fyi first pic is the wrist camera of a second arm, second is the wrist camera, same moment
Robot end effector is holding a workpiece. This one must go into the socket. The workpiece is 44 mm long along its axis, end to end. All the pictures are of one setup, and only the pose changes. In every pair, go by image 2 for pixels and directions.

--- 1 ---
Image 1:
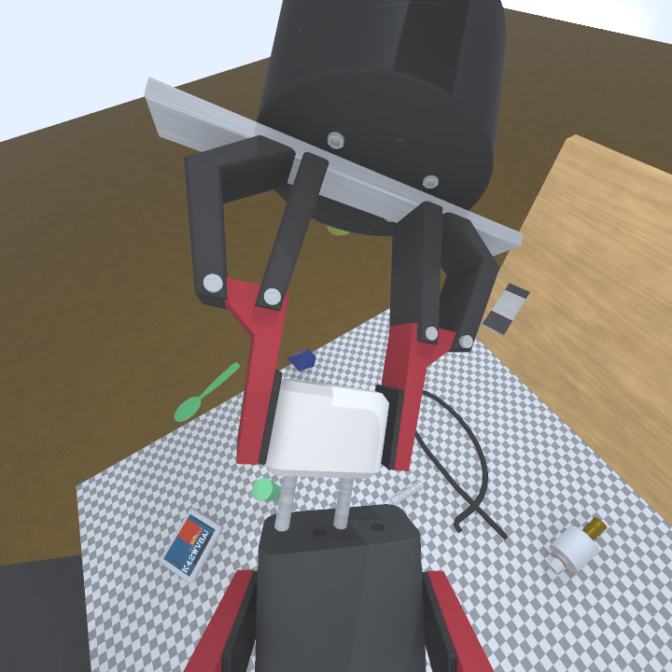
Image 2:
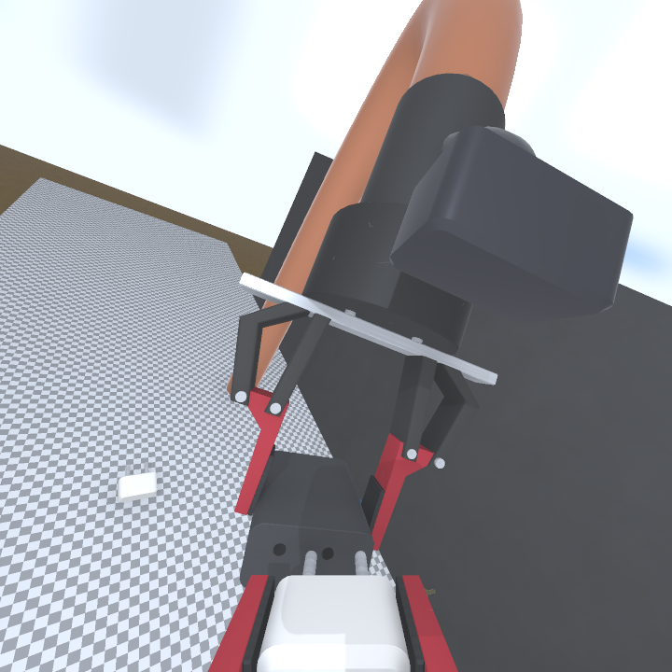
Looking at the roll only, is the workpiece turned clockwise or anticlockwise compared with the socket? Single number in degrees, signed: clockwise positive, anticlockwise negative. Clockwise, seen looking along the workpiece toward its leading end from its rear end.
-11
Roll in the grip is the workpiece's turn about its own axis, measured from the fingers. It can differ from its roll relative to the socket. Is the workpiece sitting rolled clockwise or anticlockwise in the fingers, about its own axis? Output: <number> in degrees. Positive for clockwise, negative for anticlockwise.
0
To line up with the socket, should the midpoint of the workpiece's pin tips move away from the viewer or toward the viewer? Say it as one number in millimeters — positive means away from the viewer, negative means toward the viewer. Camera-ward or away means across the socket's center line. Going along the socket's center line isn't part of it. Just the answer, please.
-2
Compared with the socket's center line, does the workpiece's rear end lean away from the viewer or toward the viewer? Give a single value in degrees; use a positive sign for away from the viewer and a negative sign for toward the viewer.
-6
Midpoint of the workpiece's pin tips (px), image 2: (335, 555)
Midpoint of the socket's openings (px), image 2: (304, 551)

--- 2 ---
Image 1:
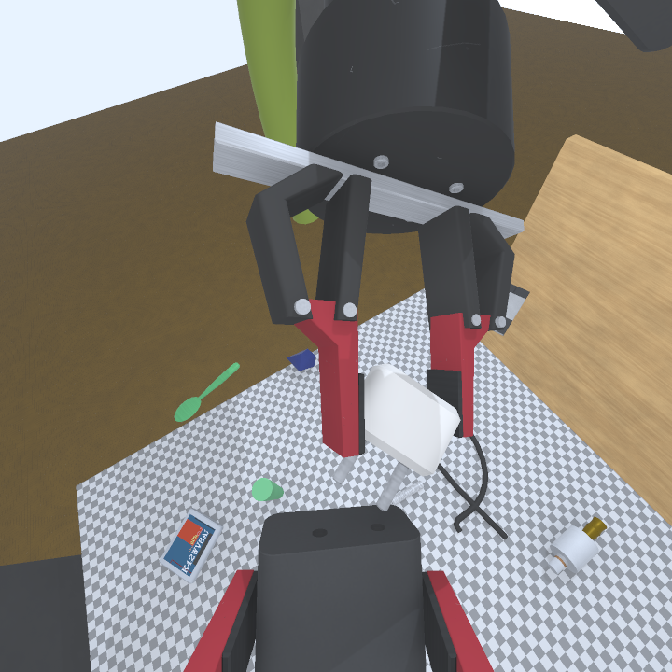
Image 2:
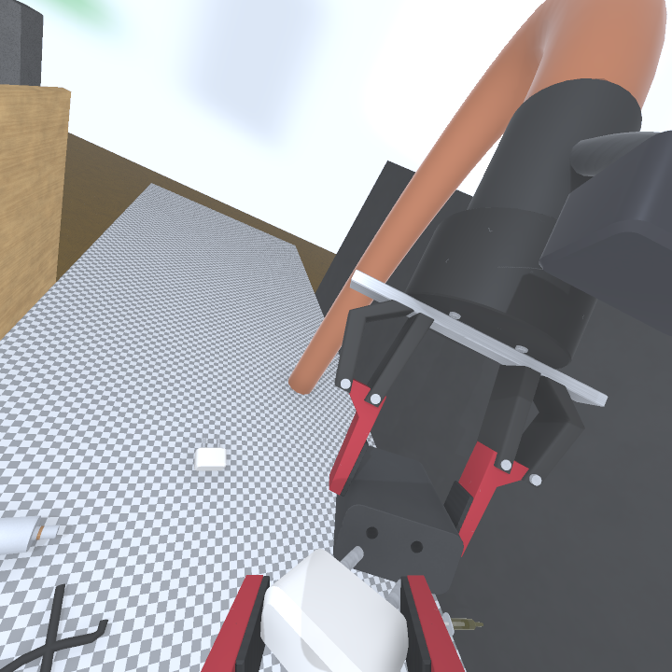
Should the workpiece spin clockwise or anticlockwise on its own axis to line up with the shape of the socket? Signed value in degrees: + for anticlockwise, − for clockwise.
-3
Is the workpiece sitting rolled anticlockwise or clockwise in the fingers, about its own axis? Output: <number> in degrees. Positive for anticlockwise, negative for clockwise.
-17
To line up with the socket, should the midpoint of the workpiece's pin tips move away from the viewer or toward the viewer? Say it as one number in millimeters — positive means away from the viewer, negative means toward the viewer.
-3
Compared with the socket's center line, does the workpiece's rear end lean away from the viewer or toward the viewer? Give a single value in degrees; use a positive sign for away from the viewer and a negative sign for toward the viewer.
-16
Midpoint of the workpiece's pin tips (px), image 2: (380, 567)
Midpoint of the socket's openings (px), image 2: (394, 540)

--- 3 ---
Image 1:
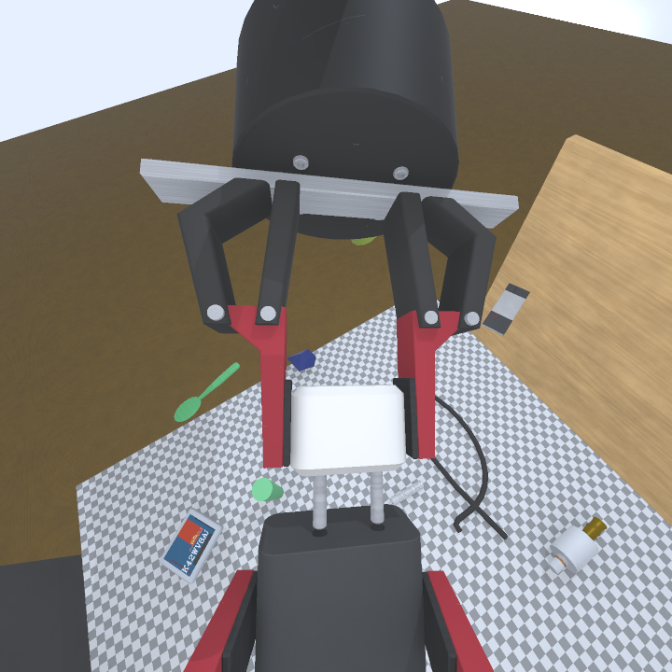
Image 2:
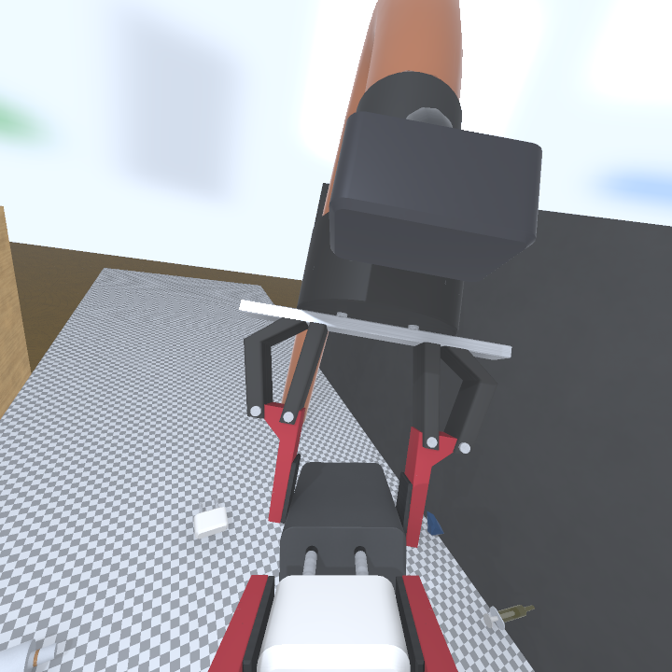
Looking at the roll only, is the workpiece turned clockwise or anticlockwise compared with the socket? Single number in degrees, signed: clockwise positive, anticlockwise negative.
0
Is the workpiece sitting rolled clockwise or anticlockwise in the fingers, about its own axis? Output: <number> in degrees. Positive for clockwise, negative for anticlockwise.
0
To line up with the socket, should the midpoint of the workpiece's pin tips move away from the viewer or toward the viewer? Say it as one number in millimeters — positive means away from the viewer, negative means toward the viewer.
0
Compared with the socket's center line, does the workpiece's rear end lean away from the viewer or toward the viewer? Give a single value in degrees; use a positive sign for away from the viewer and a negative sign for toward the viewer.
0
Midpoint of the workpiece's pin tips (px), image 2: (335, 555)
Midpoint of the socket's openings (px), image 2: (336, 552)
